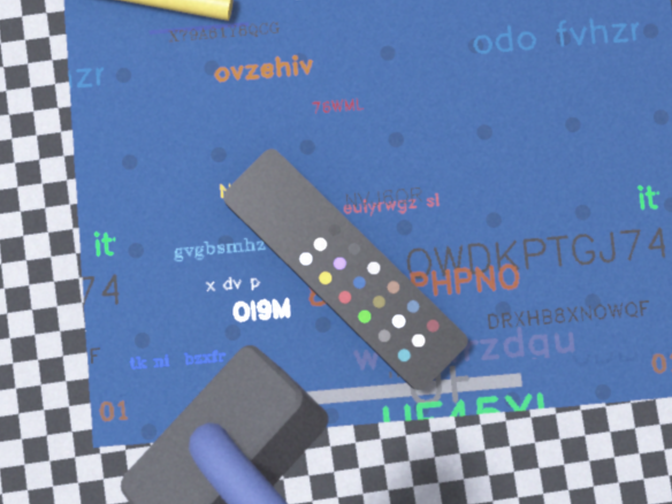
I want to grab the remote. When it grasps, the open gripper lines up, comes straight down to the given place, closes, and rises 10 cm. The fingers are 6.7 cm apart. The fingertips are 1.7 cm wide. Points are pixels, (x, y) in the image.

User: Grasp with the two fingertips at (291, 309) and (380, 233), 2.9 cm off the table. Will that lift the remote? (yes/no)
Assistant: no
